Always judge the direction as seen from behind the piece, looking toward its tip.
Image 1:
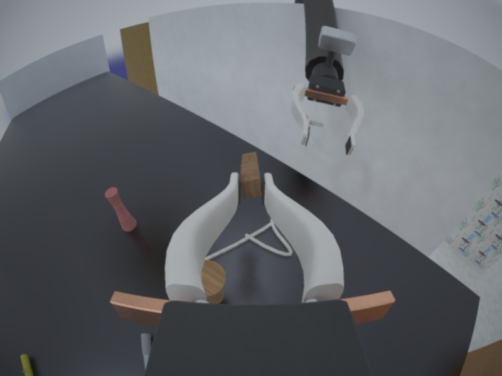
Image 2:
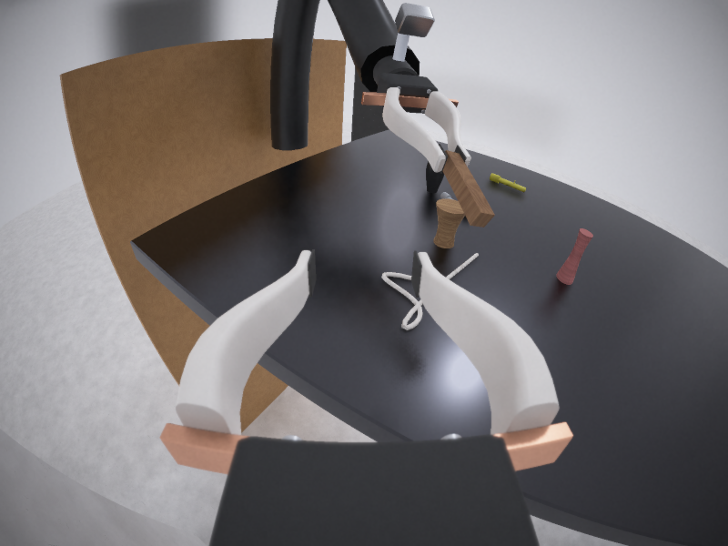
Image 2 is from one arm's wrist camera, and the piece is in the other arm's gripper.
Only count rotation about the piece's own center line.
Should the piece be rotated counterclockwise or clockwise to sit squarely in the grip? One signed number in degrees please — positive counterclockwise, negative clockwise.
-12

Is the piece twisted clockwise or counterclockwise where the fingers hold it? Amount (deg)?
12° counterclockwise
